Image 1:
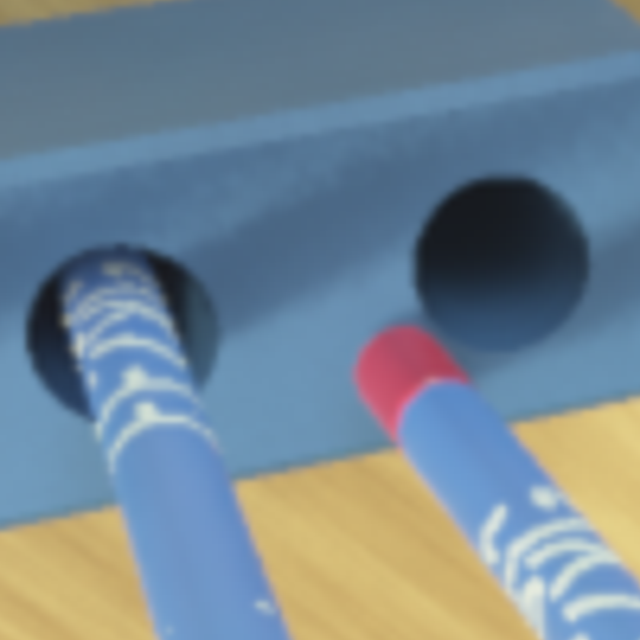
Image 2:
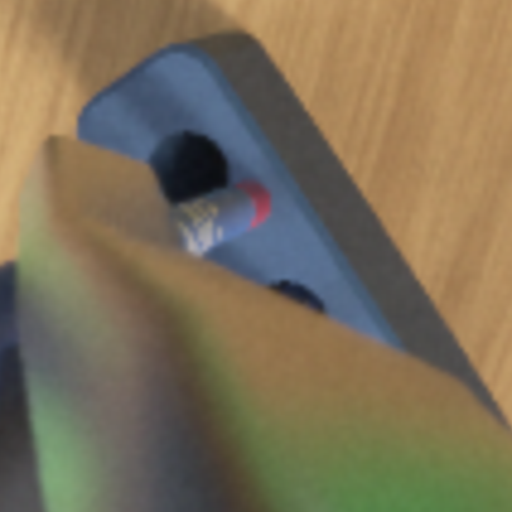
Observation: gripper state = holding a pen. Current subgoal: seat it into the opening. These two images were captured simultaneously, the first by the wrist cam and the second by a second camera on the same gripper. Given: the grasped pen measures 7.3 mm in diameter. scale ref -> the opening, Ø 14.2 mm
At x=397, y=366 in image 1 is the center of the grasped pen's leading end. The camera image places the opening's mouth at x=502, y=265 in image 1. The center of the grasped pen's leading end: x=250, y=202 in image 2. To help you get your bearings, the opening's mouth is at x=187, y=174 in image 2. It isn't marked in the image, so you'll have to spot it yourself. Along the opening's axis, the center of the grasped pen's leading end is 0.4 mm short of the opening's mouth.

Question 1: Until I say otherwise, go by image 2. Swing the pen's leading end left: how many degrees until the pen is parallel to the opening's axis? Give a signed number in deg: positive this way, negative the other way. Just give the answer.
1

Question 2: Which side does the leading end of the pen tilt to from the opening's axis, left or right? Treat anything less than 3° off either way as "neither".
neither

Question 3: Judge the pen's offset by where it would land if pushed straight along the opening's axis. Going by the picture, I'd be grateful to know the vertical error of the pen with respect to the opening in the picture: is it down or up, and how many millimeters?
Down, 4.0 mm

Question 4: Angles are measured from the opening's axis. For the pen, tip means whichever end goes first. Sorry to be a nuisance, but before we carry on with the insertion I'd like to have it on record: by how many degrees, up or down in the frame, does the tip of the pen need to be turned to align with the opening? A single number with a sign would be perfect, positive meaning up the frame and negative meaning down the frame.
+5°
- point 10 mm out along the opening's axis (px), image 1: x=533, y=306
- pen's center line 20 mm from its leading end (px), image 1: x=476, y=466
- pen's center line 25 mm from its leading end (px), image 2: x=211, y=219
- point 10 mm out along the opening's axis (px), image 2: x=171, y=184
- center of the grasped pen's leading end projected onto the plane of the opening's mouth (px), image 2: x=251, y=202
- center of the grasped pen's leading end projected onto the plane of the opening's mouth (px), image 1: x=396, y=365
